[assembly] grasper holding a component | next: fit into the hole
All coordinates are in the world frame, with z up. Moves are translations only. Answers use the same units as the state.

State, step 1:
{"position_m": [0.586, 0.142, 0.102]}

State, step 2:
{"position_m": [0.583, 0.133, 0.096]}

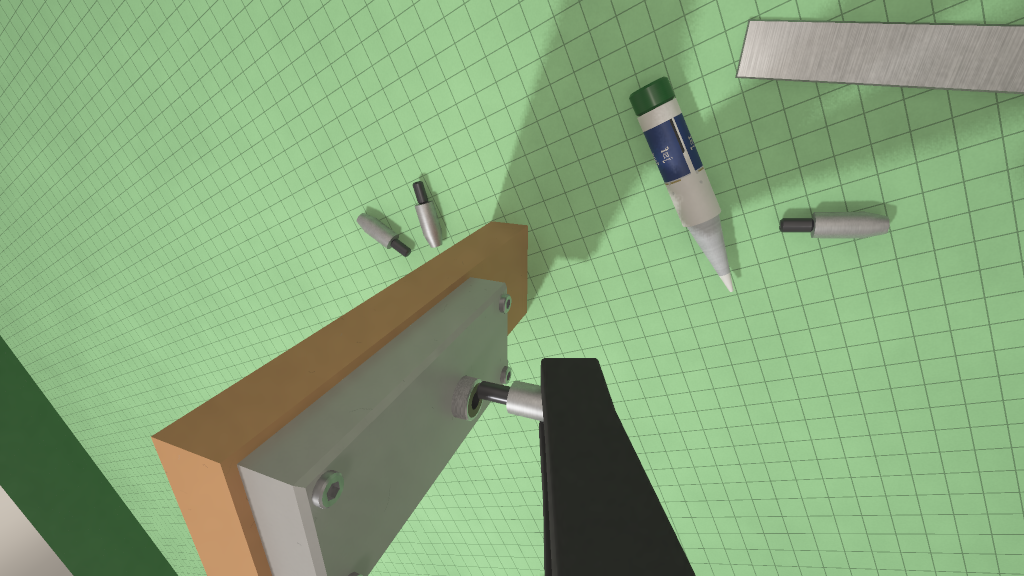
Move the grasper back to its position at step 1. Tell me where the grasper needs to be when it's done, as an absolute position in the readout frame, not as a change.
[0.586, 0.142, 0.102]
